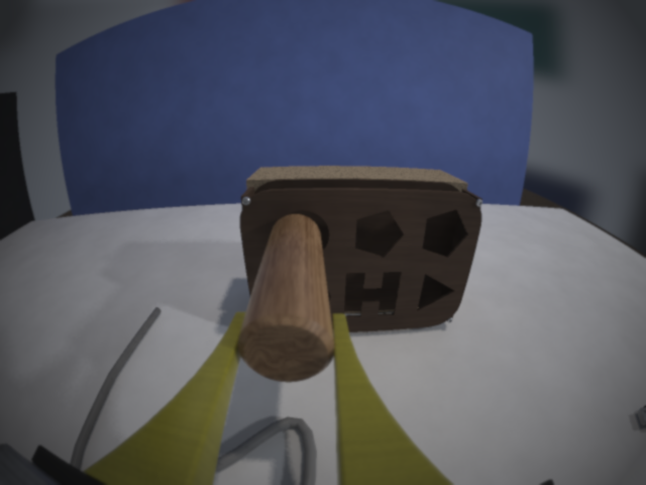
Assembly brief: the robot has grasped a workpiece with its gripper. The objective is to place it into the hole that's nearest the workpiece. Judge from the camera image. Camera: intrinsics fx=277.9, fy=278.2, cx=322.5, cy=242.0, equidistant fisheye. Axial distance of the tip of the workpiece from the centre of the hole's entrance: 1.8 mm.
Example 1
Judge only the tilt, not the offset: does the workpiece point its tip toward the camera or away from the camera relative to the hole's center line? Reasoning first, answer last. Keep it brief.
Tip at (295, 236)
50 mm back along its center line: (291, 285)
If it were straight, that would be at (287, 288)
The difference has a component of 4.2 px toward the camera
At about 2.13 px/mm, that's 4.2 / 2.13 = 2.0 mm
Its rear end leans asin(2.0 / 50) = 2° that way, so its tip points away from the camera
Answer: away
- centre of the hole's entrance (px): (303, 235)
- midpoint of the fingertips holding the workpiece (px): (290, 318)
